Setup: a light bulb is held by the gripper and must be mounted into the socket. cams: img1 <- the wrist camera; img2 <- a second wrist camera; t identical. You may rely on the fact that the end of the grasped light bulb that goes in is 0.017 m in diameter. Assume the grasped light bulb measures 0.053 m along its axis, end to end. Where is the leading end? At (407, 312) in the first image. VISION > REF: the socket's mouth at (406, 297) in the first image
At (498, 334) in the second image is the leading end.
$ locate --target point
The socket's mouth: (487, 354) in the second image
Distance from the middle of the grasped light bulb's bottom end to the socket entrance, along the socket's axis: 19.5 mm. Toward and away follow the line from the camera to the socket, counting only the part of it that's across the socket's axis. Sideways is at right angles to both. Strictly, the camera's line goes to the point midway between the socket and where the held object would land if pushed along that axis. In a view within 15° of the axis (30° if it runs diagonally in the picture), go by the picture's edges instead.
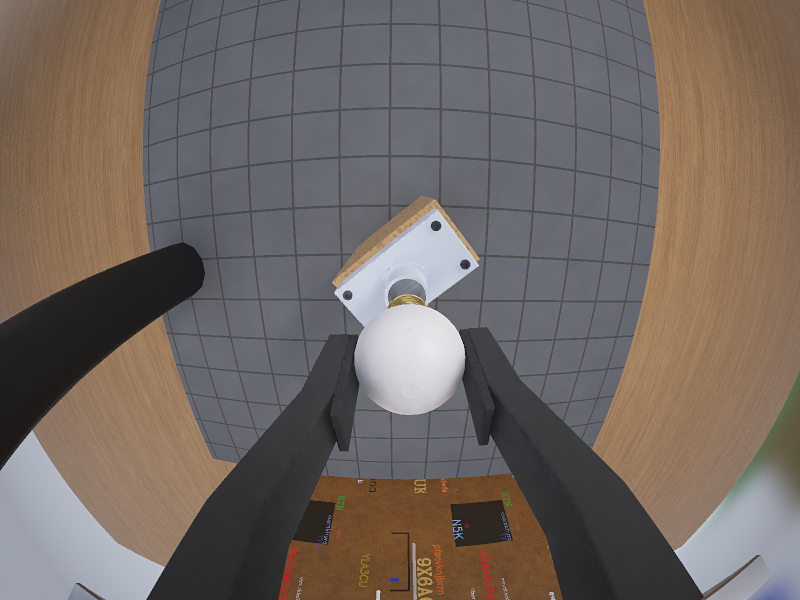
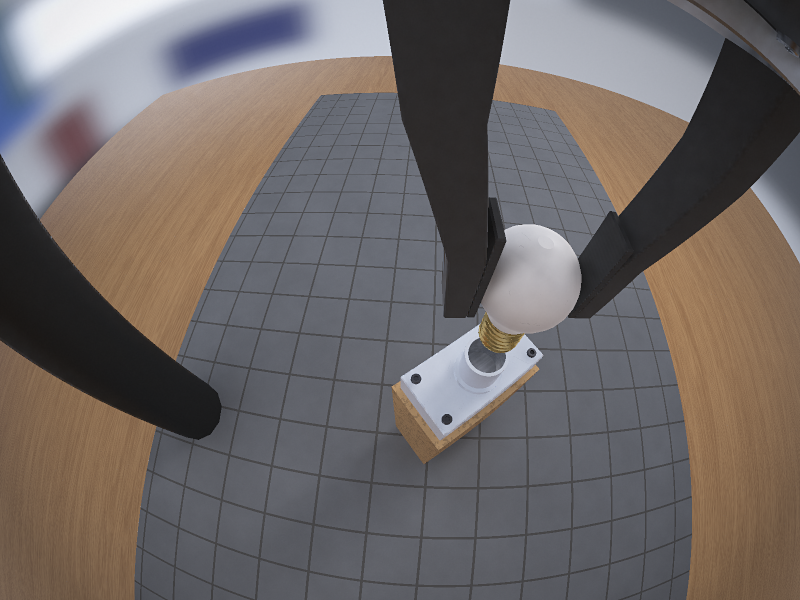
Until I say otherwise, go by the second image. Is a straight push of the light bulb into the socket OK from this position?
Yes. It's lined up and straight, so push it straight in.
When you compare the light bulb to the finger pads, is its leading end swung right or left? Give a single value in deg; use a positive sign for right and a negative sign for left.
0
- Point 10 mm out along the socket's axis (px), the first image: (407, 304)
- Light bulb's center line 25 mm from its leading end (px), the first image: (409, 341)
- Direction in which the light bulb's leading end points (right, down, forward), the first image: [0.01, -0.33, 0.94]
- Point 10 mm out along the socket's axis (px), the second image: (492, 345)
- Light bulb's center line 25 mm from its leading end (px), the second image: (517, 300)
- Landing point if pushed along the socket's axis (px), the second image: (487, 354)
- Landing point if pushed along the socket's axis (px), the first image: (406, 297)
